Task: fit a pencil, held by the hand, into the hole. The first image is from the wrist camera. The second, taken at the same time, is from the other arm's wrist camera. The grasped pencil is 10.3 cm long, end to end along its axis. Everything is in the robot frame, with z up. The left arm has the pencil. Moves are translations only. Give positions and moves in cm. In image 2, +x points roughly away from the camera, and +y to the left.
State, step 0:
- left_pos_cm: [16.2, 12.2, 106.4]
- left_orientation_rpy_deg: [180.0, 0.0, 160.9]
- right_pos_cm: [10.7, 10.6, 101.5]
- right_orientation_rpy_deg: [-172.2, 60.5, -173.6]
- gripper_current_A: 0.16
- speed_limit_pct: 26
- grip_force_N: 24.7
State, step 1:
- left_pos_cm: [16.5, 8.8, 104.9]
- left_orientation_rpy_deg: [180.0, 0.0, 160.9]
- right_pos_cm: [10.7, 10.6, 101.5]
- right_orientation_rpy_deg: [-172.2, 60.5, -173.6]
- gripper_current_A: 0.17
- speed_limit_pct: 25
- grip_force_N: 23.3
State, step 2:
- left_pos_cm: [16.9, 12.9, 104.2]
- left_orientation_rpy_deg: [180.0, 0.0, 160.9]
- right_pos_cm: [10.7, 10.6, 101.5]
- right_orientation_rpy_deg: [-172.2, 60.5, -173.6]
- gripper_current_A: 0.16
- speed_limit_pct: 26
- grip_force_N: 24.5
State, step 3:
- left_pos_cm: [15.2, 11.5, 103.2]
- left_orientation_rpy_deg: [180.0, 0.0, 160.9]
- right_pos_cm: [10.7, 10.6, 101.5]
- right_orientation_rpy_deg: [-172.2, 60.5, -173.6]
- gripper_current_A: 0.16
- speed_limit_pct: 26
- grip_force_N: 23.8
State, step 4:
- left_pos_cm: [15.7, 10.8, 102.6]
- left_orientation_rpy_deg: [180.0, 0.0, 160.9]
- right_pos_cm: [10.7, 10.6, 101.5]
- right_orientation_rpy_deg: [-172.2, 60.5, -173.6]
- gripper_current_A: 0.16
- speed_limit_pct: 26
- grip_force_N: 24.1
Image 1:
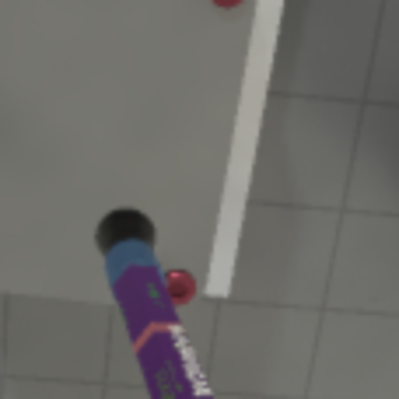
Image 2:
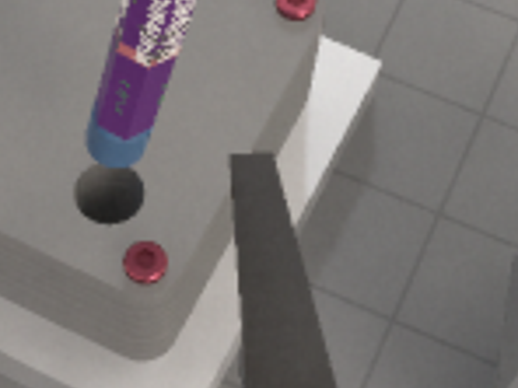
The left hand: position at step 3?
[15.2, 11.5, 103.2]

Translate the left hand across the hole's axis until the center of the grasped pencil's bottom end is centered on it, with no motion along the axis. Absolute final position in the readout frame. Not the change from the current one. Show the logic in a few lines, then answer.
Now at [15.7, 10.8, 102.6]
Move by [-0.1, 0.1, 0.0]
x: 15.7 - 0.1 = 15.6
y: 10.8 + 0.1 = 10.9
z: 102.6 + 0.0 = 102.6
Answer: [15.6, 10.9, 102.6]
